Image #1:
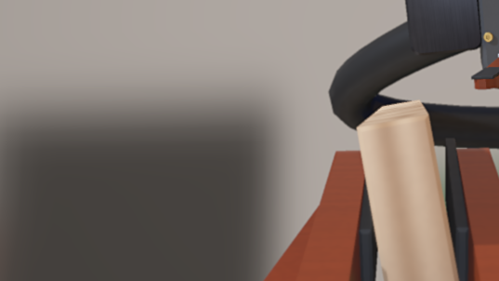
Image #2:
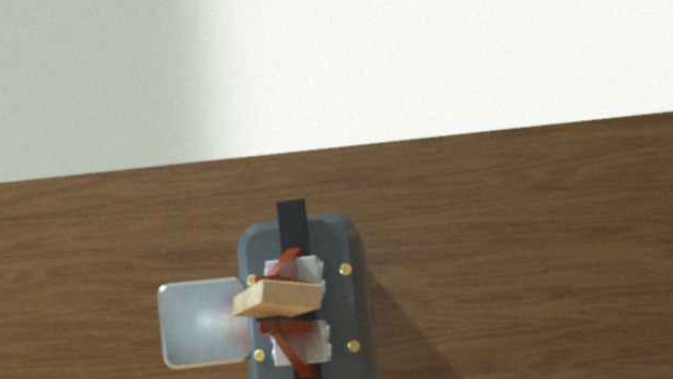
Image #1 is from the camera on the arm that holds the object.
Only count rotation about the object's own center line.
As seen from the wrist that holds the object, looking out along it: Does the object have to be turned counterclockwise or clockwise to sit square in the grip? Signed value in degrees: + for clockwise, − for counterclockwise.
10

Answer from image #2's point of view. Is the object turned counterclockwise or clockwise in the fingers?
clockwise

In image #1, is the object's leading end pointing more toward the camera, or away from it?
away

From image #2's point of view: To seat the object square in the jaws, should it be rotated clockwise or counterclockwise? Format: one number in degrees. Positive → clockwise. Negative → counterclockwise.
-10

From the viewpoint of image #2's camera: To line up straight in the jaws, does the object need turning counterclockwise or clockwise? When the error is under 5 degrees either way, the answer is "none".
counterclockwise
